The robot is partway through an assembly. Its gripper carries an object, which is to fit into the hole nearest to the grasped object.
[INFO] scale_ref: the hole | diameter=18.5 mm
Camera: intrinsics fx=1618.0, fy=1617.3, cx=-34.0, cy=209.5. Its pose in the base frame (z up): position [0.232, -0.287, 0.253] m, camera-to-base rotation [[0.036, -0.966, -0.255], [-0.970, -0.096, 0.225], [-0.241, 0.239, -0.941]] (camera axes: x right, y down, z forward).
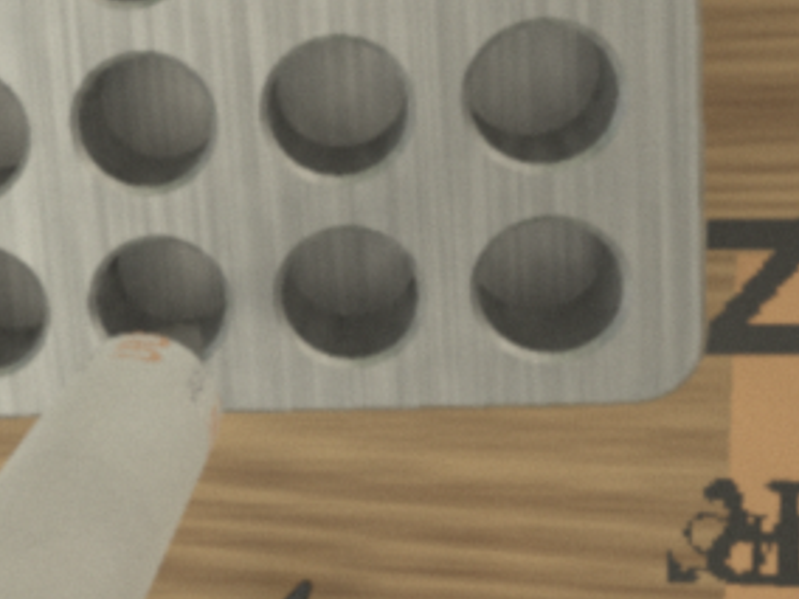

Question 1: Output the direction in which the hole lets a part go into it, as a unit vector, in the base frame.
[0.00, 0.00, -1.00]
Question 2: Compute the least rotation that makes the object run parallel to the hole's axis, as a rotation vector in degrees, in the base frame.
[4, 0, 0]
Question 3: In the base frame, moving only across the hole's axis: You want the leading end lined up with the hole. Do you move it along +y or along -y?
+y
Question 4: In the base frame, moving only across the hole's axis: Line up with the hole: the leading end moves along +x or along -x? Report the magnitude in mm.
0 mm
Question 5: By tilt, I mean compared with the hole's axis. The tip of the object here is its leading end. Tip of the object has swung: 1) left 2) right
2
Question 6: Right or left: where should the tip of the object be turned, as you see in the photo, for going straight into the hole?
left
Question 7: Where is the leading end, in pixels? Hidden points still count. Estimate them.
(192, 324)
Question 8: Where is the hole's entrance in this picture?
(159, 305)
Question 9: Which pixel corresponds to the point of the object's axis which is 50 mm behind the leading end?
(111, 463)
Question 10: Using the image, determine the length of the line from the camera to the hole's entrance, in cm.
23.0 cm
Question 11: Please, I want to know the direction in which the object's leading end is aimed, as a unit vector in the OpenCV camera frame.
[0.30, -0.23, 0.92]
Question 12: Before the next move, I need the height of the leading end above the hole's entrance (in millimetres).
7 mm
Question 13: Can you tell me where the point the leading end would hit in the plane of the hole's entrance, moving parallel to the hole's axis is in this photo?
(198, 308)
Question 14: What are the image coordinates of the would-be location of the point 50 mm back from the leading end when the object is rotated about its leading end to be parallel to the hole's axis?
(141, 467)
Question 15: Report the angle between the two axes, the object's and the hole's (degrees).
4 deg
